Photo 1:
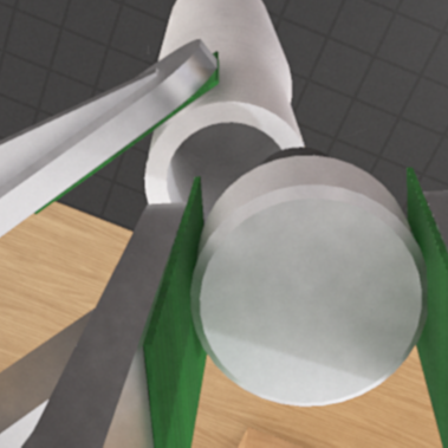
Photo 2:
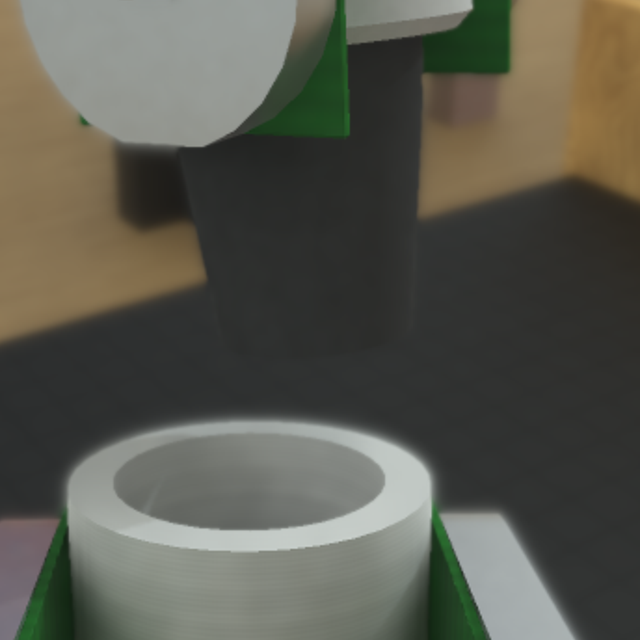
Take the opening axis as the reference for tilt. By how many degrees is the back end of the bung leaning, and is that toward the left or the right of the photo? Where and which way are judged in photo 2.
4.9°, toward the left.
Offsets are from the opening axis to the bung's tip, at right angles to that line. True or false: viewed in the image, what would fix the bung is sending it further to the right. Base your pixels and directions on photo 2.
False
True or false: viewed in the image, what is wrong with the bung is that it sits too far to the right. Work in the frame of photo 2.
True
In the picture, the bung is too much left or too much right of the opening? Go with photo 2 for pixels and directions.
Too much right
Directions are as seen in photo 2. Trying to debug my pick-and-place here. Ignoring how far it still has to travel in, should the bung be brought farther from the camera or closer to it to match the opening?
Closer
